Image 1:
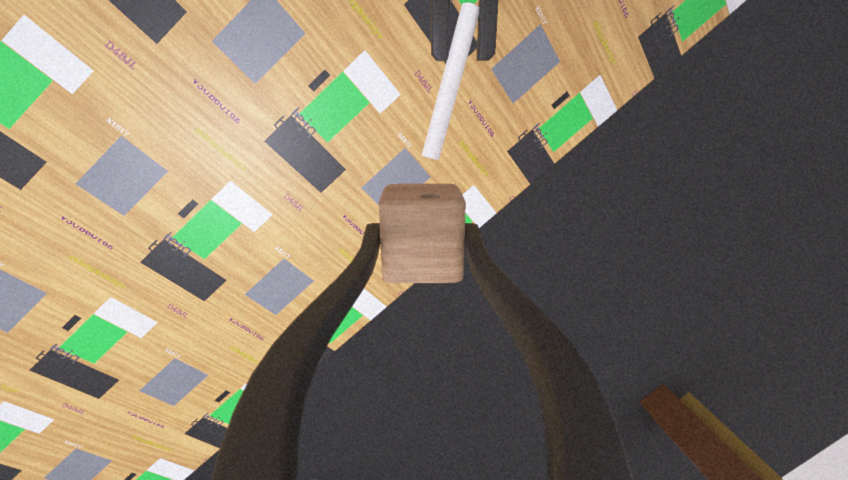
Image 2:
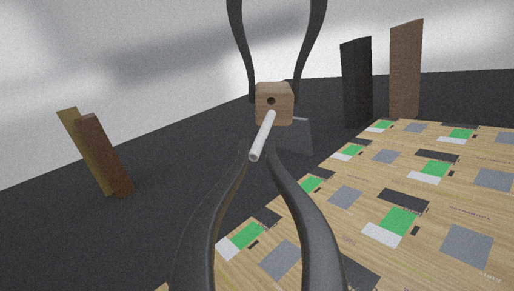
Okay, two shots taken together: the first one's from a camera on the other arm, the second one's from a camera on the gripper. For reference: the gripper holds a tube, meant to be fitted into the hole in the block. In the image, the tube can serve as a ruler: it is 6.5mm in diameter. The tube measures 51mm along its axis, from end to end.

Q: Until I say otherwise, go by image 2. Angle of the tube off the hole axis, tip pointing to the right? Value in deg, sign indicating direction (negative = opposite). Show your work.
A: Tip at (271, 113)
50 mm back along its center line: (253, 156)
If it were straight, that would be at (277, 147)
The difference has a component of 25.1 px to the left
At about 1.73 px/mm, that's 25.1 / 1.73 = 14.5 mm
Its back end leans asin(14.5 / 50) = 17° that way, so its tip points to the right
=> 17
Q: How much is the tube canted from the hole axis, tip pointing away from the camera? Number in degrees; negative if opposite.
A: -5
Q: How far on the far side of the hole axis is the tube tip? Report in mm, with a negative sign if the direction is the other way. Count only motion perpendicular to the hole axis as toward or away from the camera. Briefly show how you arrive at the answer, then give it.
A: Image 2: tip at (271, 113), hole at (270, 101)
Image 1: tip at (430, 158), hole at (430, 195)
Let g be the gap along the axis, d the offset away from image 2's camera, and s the offset to the right in image 2
s ≈ -0.9 mm
In image 2 it looks 9.1 mm out along the axis: 0.34 g + 0.94 d + 0.01 s = 9.1
In image 1 it looks 13.6 mm out along the axis: 0.97 g + 0.24 d - 0.05 s = 13.6
Solving: g = 12.7 mm, d = 5.1 mm
=> 5.1
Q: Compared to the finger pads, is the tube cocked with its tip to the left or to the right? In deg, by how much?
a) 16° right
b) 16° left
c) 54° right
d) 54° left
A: a
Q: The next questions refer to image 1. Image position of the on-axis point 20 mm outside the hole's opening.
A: (430, 138)
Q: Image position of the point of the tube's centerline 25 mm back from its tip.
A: (449, 87)
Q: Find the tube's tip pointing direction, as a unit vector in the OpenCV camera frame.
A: [-0.26, 0.95, 0.19]
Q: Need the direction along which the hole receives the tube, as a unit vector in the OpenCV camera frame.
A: [0.00, 0.94, 0.34]
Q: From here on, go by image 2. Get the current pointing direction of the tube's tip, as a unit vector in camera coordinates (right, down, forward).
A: [0.27, -0.59, 0.76]
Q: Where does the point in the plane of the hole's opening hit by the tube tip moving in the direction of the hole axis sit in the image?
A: (270, 107)
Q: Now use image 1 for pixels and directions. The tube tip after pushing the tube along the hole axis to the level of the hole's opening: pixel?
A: (430, 192)
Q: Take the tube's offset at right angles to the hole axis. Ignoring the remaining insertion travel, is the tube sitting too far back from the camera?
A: Yes.
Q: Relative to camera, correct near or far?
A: Near
